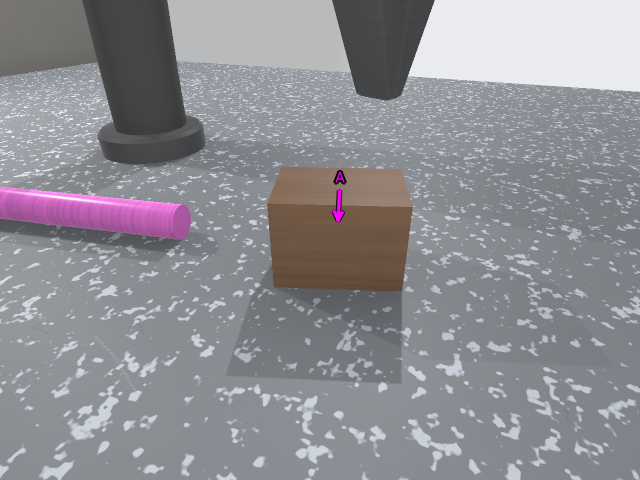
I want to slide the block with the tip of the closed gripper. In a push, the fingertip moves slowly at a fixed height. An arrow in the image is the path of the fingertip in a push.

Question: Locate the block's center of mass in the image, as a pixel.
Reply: [339, 226]
